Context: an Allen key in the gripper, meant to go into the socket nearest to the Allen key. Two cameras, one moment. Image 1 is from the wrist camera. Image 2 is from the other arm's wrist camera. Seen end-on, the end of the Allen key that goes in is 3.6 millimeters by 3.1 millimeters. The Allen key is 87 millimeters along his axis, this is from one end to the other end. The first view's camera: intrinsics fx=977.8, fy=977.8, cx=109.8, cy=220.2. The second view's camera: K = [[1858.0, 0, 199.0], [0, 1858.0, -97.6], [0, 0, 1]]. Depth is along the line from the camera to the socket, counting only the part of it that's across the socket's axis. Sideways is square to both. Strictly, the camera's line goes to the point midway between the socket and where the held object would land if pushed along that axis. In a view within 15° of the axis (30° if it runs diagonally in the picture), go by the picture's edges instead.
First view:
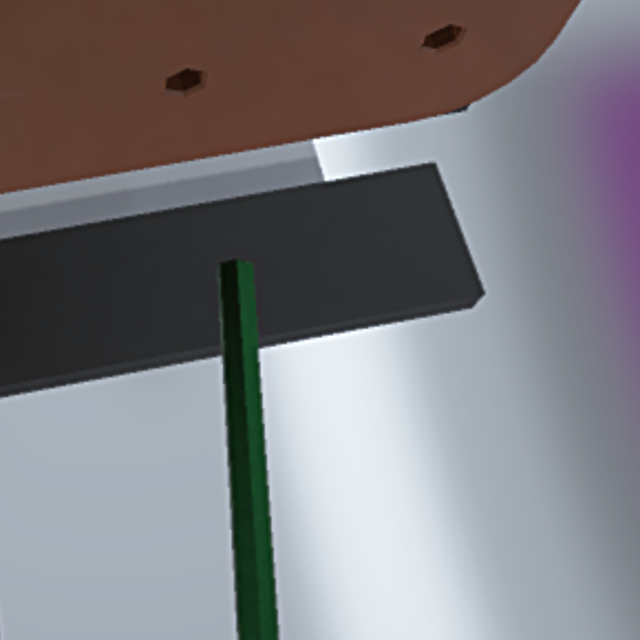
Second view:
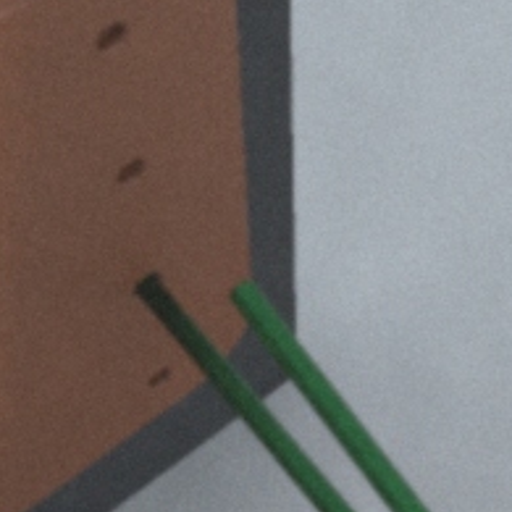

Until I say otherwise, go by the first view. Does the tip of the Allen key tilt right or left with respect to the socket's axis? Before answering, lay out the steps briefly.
Tip at (234, 265)
20 mm back along its center line: (248, 483)
If it were straight, that would be at (292, 479)
The difference has a component of 43.8 px left
At about 11.96 px/mm, that's 43.8 / 11.96 = 3.7 mm
Its rear end leans asin(3.7 / 20) = 11° that way, so its tip points right
Final answer: right
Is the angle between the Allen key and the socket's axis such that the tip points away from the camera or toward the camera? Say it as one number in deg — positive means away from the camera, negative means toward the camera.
3
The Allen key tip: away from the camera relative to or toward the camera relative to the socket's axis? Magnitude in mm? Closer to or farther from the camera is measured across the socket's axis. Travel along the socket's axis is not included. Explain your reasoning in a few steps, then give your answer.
The first view: tip at (234, 265), socket at (184, 83)
The second view: tip at (239, 287), socket at (131, 173)
Let g be the gap along the axis, d the offset away from the first view's camera, and s the offset to the right in the first view
s ≈ 0.1 mm
In the first view it looks 17.4 mm out along the axis: 0.85 g + 0.53 d = 17.4
In the second view it looks 0.7 mm across the axis (right is positive): 1.0 d + 0.09 s = 0.7
Solving: g = 20.0 mm, d = 0.7 mm
Final answer: away, 0.7 mm
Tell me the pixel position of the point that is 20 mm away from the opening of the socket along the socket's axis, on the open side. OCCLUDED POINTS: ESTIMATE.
(233, 261)
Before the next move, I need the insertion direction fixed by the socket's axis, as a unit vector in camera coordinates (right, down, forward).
[-0.19, -0.88, 0.43]
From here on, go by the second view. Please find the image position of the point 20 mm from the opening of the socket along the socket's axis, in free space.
(233, 290)
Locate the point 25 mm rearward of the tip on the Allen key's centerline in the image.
(377, 468)
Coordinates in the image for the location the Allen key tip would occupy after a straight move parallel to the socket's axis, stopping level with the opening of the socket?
(135, 169)
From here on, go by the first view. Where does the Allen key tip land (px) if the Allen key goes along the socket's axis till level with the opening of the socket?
(186, 86)
